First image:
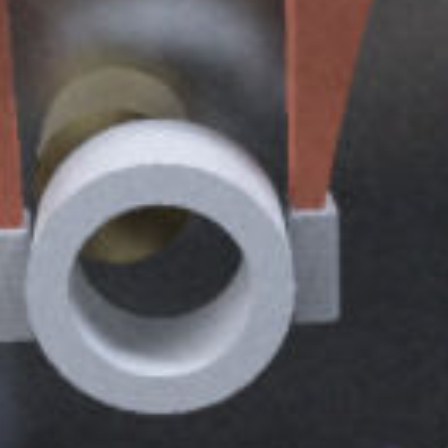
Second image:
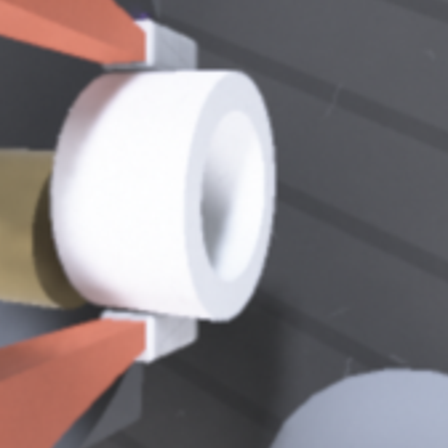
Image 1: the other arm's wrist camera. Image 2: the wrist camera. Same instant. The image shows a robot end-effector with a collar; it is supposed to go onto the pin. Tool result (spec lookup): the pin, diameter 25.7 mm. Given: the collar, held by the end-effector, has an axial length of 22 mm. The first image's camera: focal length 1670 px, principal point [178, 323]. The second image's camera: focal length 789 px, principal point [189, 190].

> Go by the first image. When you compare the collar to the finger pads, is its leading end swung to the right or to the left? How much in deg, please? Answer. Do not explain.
3 degrees right

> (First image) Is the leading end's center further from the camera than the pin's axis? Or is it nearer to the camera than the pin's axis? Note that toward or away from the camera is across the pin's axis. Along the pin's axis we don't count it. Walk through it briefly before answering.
The first image: leading end at [159, 239], pin at [113, 186]
The second image: leading end at [116, 189], pin at [78, 230]
Let g be the gap along the axis, d the offset away from the first image's camera, and s the offset to the right in the first image
s ≈ 7.5 mm
In the first image it looks 7.8 mm out along the axis: 0.33 g + 0.94 d - 0.04 s = 7.8
In the second image it looks 5.8 mm out along the axis: 0.85 g + 0.53 d - 0.01 s = 5.8
Solving: g = 2.0 mm, d = 7.9 mm
Answer: Further
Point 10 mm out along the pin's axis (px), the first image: [112, 208]
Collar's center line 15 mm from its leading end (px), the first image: [160, 274]
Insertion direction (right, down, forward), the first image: [-0.01, -0.40, 0.92]
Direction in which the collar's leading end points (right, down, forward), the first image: [-0.01, -0.40, 0.92]
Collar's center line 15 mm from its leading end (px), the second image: [196, 193]
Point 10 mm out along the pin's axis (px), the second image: [132, 235]
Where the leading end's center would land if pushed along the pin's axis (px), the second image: [106, 188]
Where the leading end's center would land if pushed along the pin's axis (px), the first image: [159, 234]
